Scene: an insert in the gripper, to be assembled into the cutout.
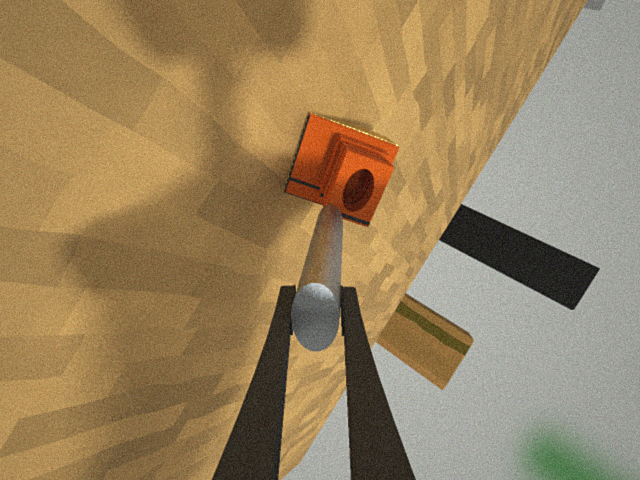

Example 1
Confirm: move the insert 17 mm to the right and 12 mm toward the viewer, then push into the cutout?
No. Tilt the insert's rear end 4.0 degrees to the right and 5.1 degrees away from the viewer, pivoting on its leading end. Twist it 19.3 degrees clockwise, as seen from its rear end. Then make that move, and guide it straight in.
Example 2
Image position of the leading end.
(329, 225)
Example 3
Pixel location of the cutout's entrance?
(358, 190)
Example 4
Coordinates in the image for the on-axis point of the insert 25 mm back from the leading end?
(327, 243)
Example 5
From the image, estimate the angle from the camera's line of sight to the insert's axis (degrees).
17.7
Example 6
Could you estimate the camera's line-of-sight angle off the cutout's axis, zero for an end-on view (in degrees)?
17.3
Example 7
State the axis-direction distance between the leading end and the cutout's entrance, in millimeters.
2
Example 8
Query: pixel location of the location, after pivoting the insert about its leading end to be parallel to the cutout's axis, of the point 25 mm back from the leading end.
(332, 247)
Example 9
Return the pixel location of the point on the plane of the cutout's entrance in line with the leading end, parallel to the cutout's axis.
(329, 223)
